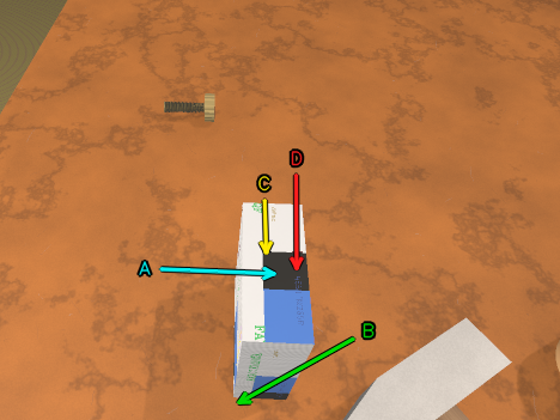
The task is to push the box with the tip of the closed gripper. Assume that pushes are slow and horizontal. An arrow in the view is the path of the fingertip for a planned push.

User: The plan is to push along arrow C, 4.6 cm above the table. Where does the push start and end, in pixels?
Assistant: From [264, 200] to [266, 252]

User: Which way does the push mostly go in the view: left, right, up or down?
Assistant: down

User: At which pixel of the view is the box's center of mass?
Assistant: [265, 306]

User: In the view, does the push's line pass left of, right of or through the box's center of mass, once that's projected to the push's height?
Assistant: Through it

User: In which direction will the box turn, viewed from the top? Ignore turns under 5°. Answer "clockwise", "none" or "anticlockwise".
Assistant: none
